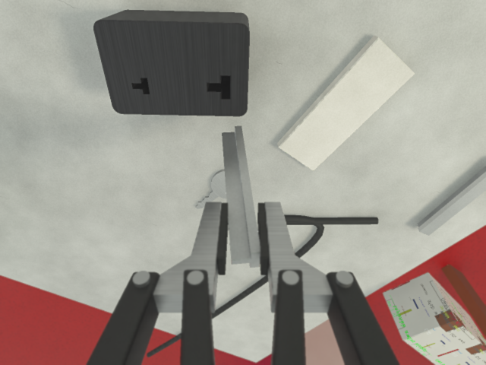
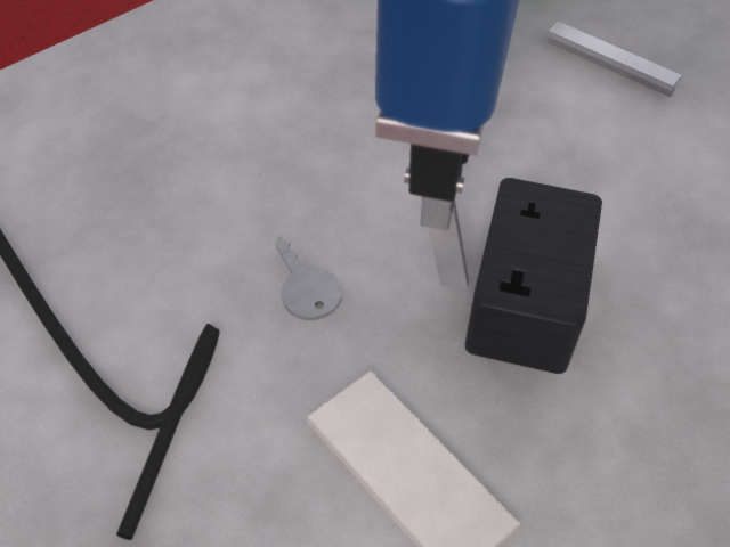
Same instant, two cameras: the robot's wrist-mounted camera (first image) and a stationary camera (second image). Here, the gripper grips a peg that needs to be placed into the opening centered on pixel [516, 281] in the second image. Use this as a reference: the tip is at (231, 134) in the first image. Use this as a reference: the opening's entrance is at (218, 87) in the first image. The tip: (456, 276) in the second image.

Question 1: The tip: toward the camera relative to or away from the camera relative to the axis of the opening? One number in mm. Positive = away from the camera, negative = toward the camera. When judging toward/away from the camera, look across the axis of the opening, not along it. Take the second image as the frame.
-6

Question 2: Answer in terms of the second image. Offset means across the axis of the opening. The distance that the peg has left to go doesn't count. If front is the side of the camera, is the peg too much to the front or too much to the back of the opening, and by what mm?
Too much to the front, 6 mm.

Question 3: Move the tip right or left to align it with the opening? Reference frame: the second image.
Right

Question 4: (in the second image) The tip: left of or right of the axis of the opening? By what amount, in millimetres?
Left, 22 mm

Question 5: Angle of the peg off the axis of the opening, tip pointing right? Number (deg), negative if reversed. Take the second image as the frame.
+10

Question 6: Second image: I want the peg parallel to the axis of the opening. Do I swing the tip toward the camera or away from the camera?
Toward

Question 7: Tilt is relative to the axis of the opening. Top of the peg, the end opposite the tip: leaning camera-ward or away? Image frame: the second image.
Camera-ward
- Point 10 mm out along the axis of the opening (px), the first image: (217, 95)
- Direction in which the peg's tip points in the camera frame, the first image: [-0.09, -0.72, 0.69]
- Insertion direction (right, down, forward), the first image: [0.00, -0.59, 0.81]
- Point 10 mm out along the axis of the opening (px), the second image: (520, 265)
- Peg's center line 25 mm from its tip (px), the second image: (449, 237)
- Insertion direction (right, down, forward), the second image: [-0.01, 0.59, 0.80]
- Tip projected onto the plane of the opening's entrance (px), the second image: (455, 281)
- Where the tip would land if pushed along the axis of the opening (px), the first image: (231, 130)

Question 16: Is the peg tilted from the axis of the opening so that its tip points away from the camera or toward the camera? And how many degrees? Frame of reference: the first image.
Toward, 9°

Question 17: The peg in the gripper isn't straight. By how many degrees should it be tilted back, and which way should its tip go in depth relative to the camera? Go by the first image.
9°, tip away from the camera
